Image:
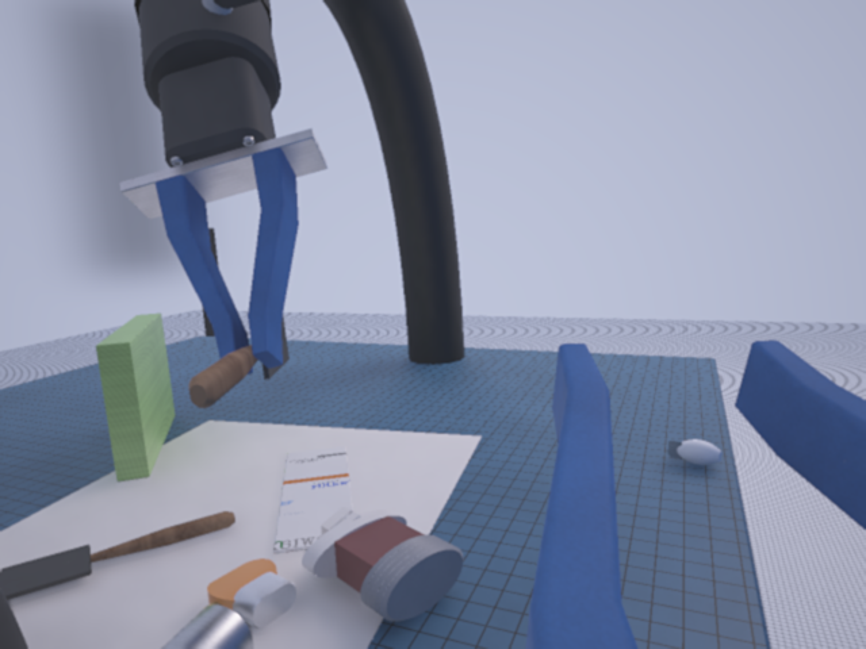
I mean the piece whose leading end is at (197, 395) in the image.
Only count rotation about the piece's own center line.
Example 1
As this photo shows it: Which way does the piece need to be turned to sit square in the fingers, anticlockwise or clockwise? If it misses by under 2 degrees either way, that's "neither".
Anticlockwise
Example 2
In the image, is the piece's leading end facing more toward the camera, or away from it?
Toward
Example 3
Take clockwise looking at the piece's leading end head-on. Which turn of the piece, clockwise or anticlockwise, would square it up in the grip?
Anticlockwise
